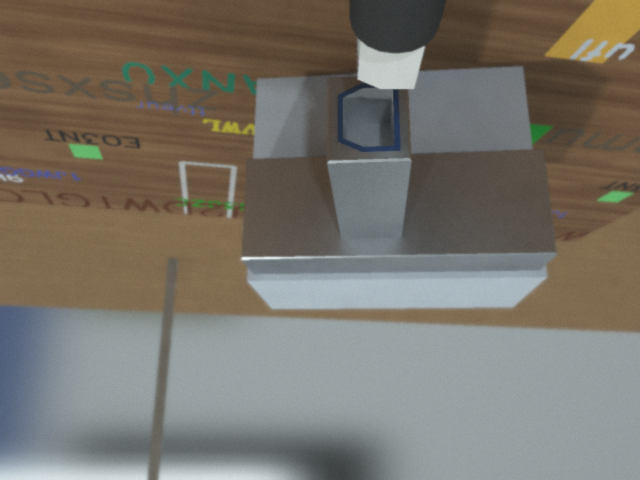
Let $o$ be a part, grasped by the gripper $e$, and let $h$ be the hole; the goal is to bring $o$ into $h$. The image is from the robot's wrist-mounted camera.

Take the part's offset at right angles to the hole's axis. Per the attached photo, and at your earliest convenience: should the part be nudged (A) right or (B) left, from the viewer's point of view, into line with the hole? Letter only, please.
B
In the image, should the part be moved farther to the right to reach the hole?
No
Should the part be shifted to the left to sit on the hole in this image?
Yes
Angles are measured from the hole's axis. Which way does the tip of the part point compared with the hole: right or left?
Left
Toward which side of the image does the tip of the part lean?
Left
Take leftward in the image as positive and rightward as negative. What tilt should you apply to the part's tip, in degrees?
-4°
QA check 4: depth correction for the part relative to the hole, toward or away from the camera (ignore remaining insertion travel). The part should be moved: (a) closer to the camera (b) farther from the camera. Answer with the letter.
a
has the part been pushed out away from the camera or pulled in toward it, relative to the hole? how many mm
pushed out away from the camera, 3 mm
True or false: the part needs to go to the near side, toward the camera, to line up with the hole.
True
